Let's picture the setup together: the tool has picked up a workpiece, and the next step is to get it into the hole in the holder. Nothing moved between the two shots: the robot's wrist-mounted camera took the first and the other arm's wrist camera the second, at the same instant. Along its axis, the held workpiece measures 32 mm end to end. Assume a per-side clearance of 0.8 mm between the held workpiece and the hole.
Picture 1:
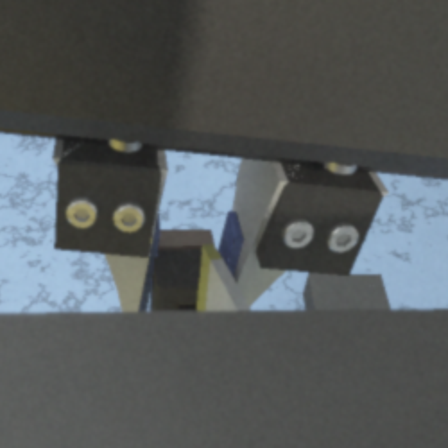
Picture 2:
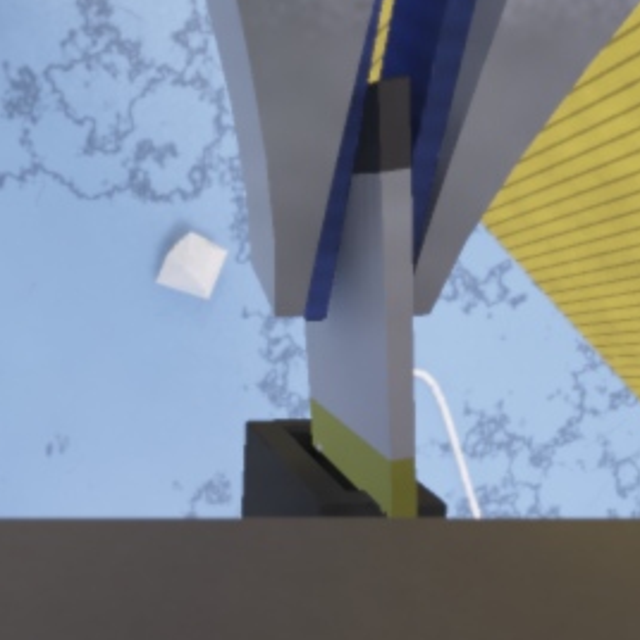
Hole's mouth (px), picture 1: (185, 358)
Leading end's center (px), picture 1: (202, 301)
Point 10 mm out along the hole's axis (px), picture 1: (189, 390)
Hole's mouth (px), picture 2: (331, 453)
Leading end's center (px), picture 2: (358, 477)
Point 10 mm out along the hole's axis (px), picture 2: (339, 363)
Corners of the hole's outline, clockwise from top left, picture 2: (287, 426), (316, 426), (387, 488), (350, 489)
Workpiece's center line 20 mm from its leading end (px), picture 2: (347, 256)
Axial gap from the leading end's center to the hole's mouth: 1.9 mm
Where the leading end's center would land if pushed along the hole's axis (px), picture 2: (356, 496)
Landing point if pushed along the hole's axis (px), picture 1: (201, 296)
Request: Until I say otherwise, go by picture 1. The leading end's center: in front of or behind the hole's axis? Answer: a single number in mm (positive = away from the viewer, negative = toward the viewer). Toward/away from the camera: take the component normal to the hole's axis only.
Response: -14.4
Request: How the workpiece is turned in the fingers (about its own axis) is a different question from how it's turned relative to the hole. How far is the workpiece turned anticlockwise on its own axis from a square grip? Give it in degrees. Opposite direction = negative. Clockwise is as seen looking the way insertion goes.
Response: 0
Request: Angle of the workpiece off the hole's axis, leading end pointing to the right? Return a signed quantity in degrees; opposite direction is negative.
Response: -9
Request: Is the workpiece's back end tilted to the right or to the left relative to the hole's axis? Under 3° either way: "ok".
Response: Right
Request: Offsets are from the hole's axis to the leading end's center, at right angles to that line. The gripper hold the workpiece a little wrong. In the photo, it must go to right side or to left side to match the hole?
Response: Left side
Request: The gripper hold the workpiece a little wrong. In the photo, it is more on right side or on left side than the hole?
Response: Right side
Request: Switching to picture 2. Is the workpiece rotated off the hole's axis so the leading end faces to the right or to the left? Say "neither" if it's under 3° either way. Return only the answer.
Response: Right
